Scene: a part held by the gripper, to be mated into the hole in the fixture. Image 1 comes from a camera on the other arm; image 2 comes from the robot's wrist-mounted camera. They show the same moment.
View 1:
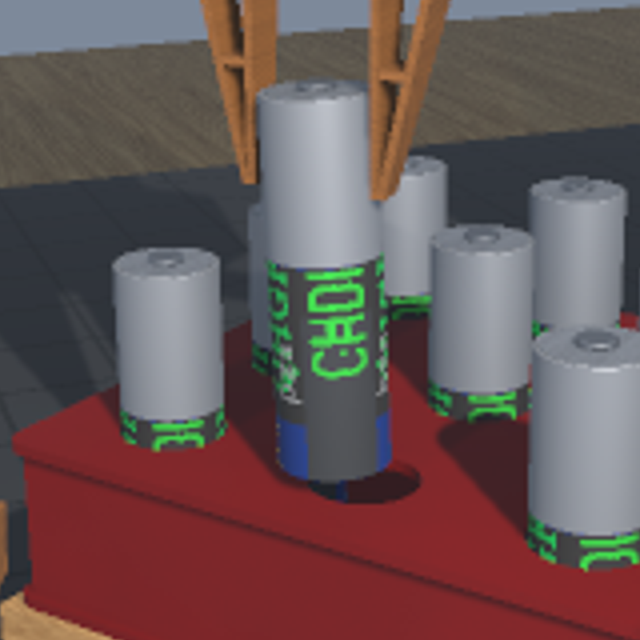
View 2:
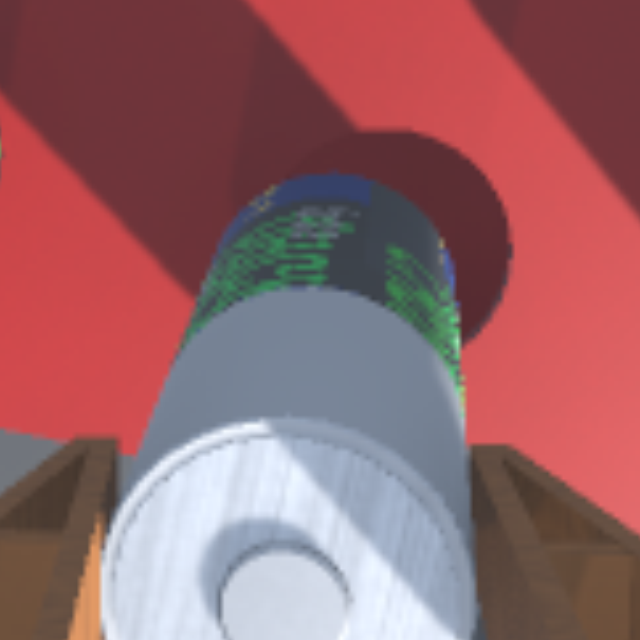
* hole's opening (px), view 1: (363, 479)
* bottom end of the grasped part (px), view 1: (335, 460)
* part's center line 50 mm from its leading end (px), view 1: (322, 200)
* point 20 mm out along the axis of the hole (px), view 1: (363, 379)
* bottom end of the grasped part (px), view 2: (331, 292)
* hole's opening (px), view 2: (385, 251)
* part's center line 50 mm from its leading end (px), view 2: (302, 483)
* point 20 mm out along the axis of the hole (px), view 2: (391, 309)
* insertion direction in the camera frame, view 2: [0.10, -0.17, 0.98]
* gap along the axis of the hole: 4 mm
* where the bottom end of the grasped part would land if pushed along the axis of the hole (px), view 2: (331, 280)
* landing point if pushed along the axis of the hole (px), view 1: (335, 480)
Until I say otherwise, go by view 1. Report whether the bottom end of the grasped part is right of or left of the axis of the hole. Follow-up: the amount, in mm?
left, 5 mm
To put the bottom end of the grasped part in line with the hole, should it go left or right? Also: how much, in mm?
right, 5 mm
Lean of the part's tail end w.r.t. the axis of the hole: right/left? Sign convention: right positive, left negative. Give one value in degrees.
-2
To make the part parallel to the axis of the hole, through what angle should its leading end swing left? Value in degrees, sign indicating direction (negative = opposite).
+2
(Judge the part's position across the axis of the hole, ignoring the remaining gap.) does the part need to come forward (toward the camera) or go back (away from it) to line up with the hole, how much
back, 1 mm
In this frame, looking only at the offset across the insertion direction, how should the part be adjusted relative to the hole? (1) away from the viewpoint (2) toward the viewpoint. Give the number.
1
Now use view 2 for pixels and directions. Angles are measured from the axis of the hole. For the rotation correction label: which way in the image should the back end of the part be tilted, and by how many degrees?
Right, 2°
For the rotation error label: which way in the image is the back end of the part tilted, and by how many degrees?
Left, 2°
